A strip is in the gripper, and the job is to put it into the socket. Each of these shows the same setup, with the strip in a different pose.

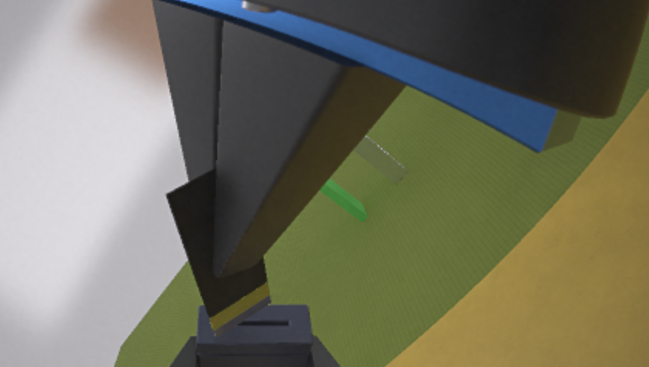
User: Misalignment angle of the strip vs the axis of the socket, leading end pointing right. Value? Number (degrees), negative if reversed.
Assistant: 9

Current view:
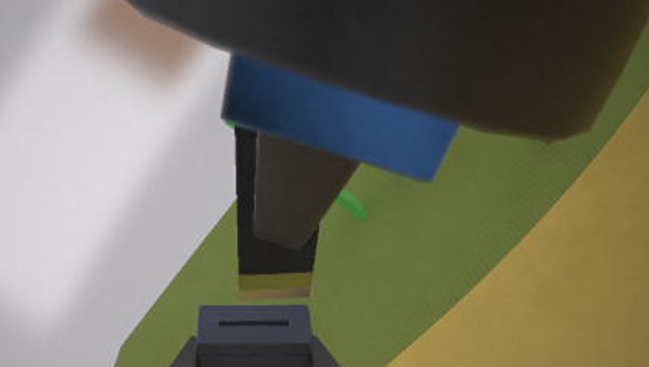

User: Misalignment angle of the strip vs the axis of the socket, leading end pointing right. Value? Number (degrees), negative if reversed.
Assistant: 1

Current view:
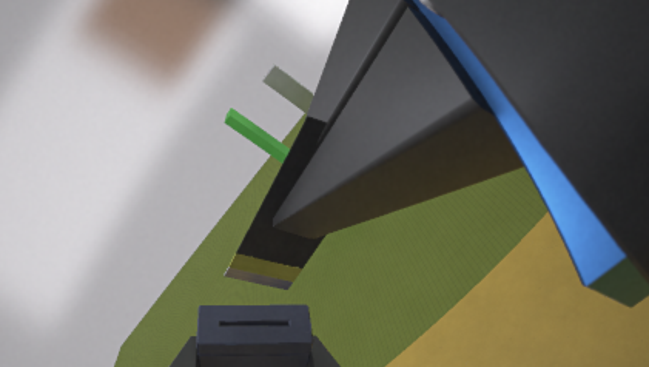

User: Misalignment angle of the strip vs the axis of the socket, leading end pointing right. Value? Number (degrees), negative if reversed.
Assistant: -19

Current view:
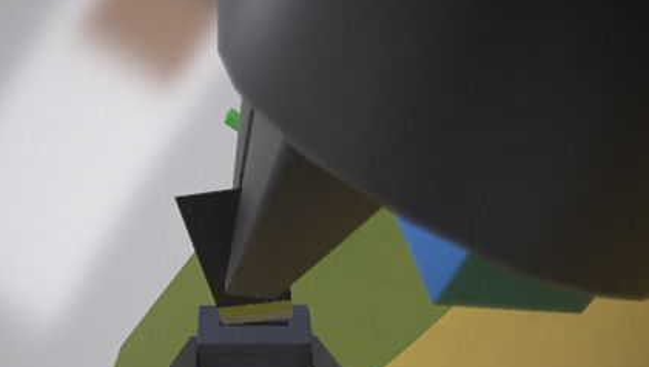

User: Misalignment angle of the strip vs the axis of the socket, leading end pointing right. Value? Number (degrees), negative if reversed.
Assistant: 8

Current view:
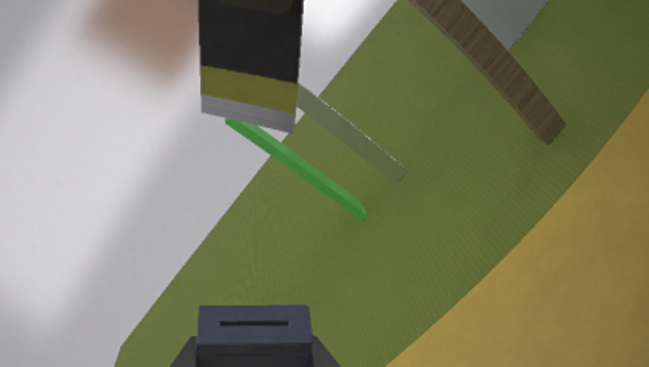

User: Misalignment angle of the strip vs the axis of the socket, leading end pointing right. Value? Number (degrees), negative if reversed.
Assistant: 0

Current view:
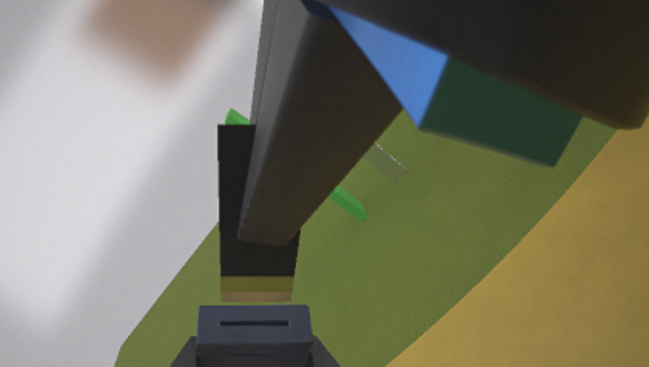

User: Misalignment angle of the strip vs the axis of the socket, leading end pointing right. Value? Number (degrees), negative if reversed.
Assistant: 0
